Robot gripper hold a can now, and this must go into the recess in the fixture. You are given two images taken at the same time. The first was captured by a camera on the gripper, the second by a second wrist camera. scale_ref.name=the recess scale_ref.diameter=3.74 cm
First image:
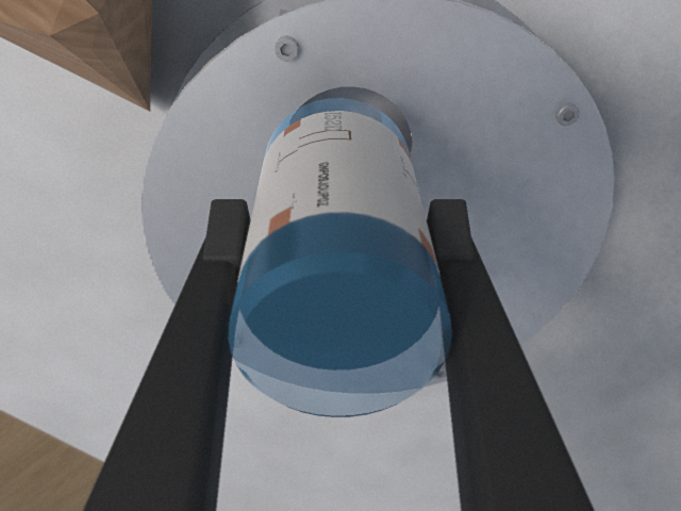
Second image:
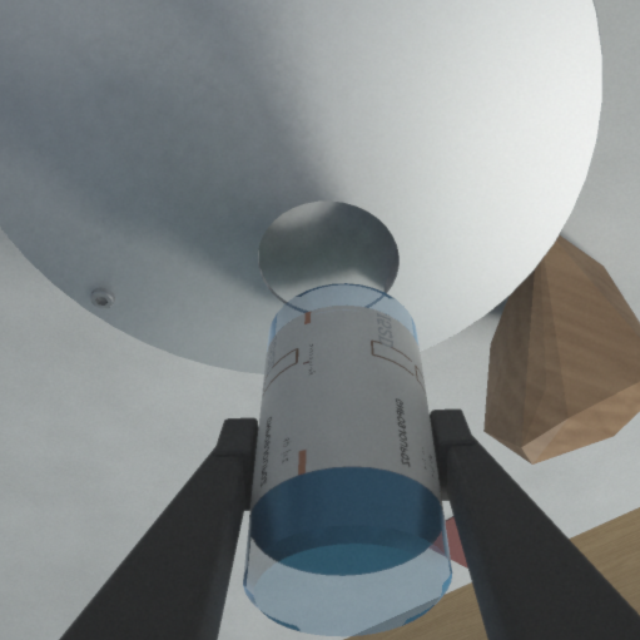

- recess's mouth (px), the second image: (329,263)
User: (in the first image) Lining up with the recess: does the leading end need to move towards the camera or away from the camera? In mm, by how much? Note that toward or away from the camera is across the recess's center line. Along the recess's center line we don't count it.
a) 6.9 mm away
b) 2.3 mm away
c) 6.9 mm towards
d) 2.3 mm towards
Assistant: a
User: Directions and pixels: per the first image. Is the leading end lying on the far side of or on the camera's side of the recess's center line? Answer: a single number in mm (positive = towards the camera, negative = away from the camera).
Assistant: 6.9
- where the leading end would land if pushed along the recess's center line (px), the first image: (334,128)
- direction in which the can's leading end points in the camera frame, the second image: [-0.06, -0.65, 0.76]
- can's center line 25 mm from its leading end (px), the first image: (338,217)
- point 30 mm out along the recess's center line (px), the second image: (326,338)
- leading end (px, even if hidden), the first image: (337,165)
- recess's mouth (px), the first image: (347,149)
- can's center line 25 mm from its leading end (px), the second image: (344,413)
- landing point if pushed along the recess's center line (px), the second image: (343,283)
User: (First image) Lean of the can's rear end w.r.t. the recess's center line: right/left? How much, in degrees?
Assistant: 1.2° left
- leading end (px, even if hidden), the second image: (343,336)
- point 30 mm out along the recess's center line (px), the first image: (353,203)
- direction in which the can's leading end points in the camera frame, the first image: [-0.01, -0.59, 0.81]
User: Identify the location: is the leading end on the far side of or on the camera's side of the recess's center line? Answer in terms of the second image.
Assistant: far side
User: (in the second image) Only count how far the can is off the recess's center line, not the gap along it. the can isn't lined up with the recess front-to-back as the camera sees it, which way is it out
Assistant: back, away from the camera
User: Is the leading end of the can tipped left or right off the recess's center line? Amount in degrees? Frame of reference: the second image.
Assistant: 1.3° left
